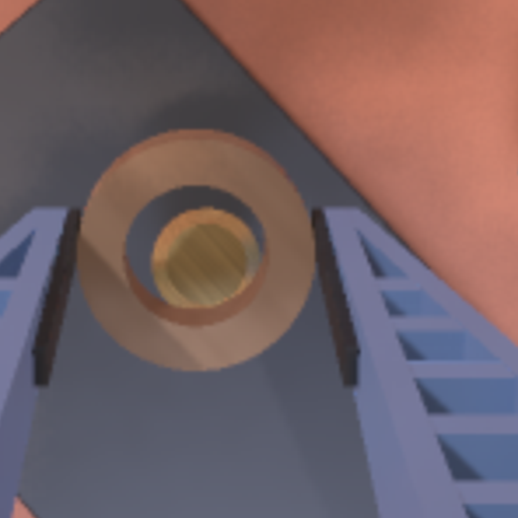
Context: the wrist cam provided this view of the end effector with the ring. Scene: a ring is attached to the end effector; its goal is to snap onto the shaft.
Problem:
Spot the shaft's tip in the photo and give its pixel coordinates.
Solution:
[206, 263]

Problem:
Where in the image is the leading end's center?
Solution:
[195, 240]

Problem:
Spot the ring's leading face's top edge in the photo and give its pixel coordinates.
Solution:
[195, 128]

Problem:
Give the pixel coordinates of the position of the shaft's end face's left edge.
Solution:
[166, 263]

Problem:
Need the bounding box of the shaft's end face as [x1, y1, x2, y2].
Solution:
[166, 223, 246, 304]

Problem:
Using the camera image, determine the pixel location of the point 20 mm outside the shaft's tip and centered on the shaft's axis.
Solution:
[208, 266]

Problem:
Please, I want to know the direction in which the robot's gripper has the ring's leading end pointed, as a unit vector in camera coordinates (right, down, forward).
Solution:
[-0.02, -0.14, 0.99]

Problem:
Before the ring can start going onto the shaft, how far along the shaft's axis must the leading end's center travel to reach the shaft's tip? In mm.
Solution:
Unclear from nearly end-on: roughly 0 to 18 mm. A side view would settle it.

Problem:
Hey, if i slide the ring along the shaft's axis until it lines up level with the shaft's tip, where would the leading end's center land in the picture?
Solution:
[195, 241]

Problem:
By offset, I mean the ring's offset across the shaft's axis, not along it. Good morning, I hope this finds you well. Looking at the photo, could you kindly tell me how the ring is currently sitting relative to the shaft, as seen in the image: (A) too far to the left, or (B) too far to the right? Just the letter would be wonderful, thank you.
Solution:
A

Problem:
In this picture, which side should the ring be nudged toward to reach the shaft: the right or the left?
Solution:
It should be nudged toward the right.

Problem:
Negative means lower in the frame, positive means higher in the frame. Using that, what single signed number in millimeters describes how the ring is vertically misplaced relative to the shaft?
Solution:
+3 mm

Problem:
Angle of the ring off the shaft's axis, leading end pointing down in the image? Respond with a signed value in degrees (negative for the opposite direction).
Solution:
-15

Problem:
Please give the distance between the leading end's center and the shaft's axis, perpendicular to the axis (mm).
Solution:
3 mm
